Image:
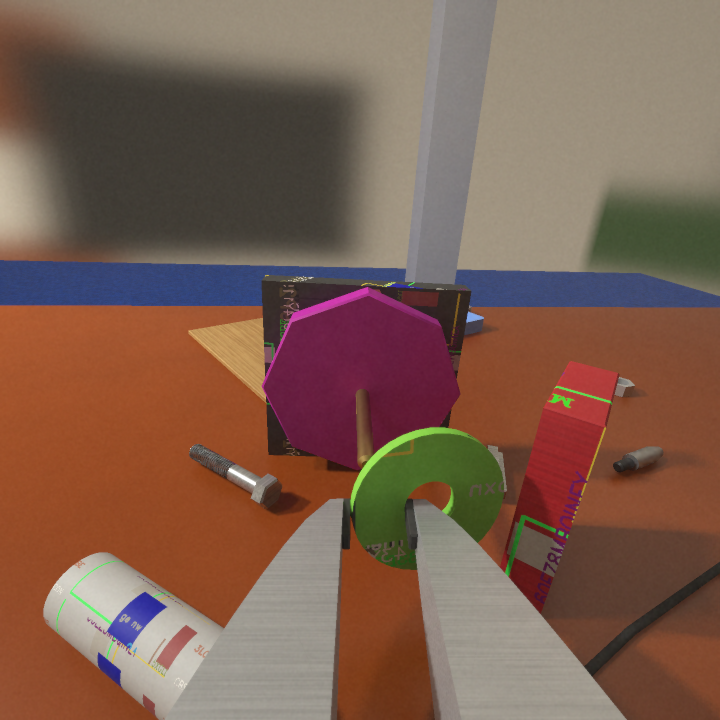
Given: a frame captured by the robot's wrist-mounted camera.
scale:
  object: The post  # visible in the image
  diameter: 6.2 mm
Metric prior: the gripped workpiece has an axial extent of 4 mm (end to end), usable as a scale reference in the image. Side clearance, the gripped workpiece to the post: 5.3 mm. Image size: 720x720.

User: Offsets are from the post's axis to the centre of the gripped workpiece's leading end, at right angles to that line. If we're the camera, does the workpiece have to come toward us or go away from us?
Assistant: toward us

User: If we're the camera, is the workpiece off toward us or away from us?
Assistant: away from us

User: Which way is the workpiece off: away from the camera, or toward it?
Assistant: away

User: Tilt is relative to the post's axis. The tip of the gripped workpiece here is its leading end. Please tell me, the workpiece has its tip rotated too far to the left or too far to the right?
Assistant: Too far to the left.

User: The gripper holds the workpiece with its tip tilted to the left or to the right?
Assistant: The tip is tilted to the left.

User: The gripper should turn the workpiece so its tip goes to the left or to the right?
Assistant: So the tip goes to the right.

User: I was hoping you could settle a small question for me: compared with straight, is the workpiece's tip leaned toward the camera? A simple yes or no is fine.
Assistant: No

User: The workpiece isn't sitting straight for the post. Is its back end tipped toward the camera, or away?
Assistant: Toward

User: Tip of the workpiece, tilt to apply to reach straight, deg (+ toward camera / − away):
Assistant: 5°

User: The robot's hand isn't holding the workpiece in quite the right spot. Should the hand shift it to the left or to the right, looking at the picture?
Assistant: It should shift it to the left.
